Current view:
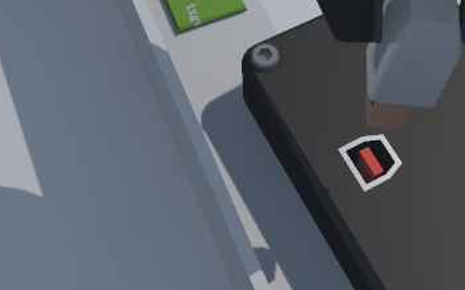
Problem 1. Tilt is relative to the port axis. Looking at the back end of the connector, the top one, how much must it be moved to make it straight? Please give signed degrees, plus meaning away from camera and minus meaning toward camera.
-6°
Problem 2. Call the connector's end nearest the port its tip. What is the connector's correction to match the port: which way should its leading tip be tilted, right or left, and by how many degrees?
Right, 7 degrees
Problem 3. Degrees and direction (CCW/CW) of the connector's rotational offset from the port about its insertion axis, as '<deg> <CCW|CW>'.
30 CW
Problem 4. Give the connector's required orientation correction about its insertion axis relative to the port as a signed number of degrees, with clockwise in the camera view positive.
-30°
